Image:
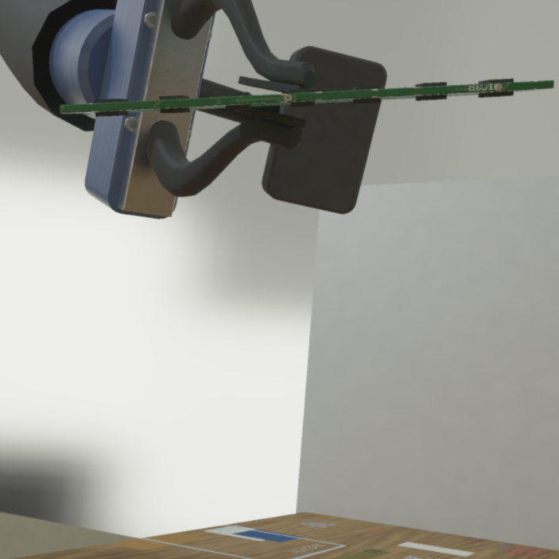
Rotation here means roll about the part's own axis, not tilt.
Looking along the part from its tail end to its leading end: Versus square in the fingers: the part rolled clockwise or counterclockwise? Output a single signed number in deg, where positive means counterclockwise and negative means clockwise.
-15
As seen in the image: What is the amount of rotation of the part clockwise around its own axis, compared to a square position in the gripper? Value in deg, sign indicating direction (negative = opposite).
-15
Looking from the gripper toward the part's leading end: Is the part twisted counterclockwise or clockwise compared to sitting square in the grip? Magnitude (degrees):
15 degrees clockwise
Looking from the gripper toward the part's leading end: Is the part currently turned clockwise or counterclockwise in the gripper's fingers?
Clockwise
